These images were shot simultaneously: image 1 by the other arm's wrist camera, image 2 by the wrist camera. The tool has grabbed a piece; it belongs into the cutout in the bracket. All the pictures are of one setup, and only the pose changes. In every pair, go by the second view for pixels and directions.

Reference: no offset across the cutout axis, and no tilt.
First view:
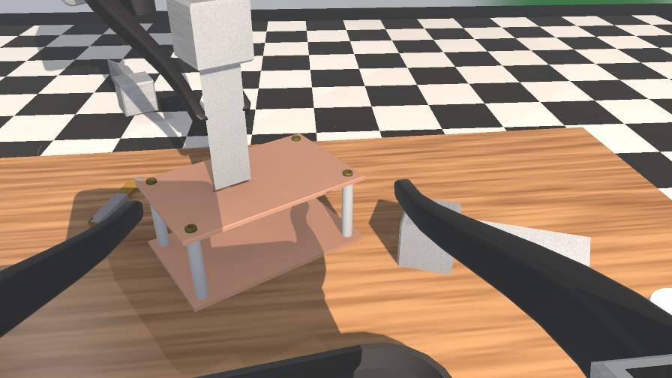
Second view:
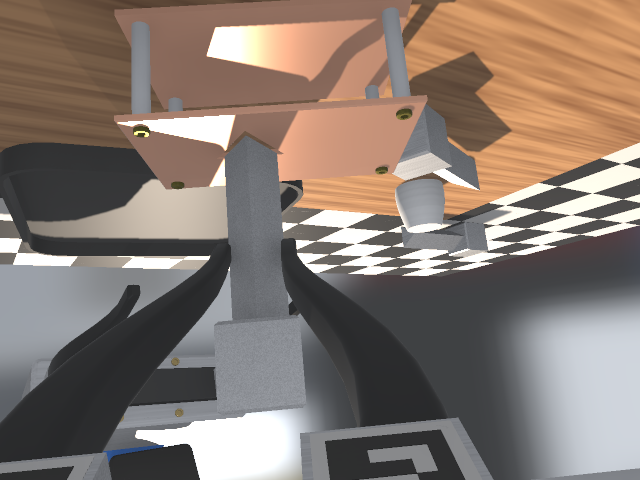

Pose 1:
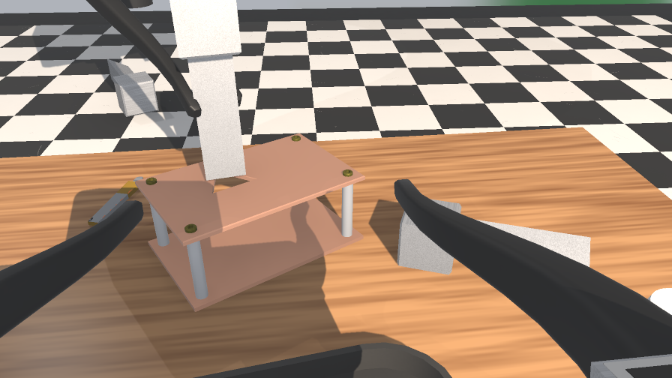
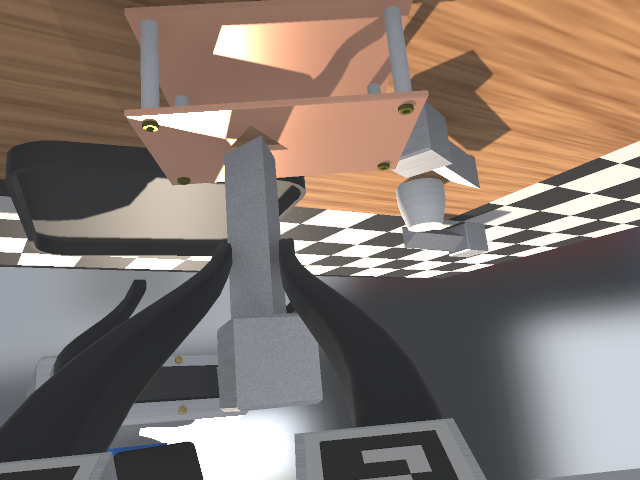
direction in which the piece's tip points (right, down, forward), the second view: [-0.09, -0.96, 0.28]
